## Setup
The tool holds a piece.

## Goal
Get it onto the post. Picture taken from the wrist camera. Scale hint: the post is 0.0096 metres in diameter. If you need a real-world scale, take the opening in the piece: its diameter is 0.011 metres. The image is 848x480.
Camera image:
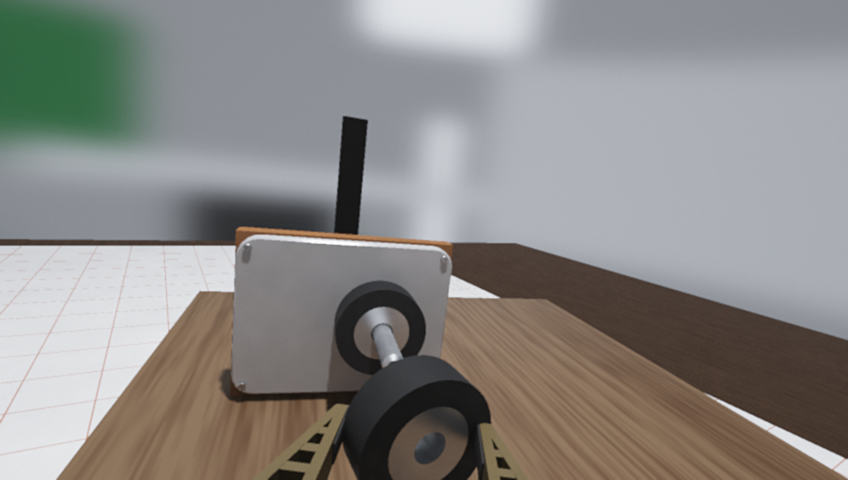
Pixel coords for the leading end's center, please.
[406, 416]
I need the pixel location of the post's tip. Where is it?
[394, 366]
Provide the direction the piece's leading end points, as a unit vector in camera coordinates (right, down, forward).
[-0.46, -0.23, 0.85]
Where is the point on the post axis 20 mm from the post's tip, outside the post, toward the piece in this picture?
[403, 391]
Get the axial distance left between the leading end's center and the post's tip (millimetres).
36
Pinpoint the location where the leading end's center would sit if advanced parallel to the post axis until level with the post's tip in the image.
[389, 367]
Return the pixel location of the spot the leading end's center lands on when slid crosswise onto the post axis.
[411, 415]
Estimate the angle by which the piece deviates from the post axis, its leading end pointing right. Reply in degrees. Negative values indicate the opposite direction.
-12
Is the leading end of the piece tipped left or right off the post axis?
left
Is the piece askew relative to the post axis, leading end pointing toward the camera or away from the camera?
toward
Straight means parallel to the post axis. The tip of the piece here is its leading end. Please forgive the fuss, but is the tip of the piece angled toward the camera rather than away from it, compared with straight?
Yes
